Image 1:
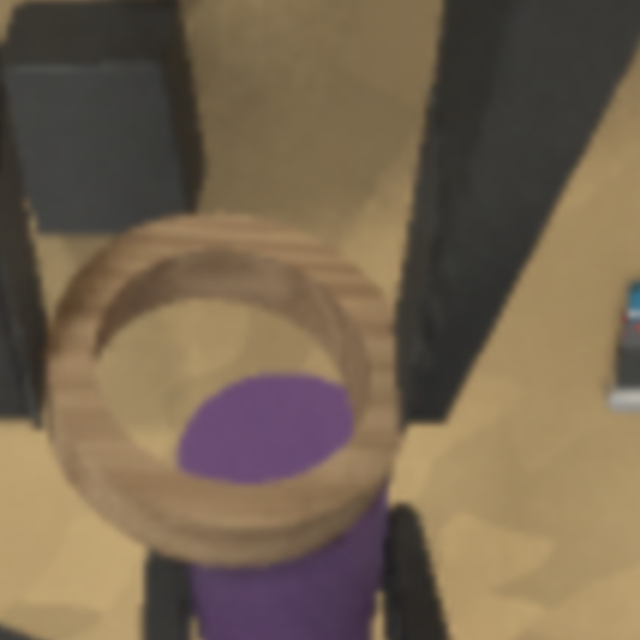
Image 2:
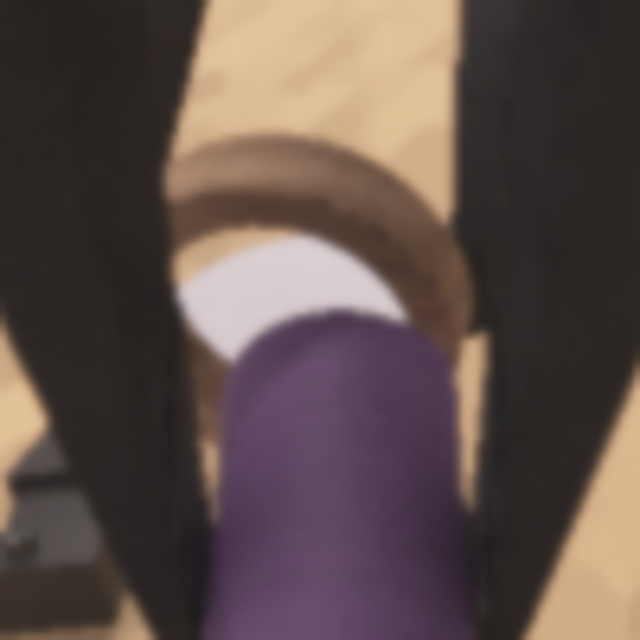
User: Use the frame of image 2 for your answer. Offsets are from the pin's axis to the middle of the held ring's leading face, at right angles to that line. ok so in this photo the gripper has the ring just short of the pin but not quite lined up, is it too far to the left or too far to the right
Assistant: too far to the left
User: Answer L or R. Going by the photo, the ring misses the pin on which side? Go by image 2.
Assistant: L
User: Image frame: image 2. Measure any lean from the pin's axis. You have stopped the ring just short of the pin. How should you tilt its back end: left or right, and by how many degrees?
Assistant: Left, 11°
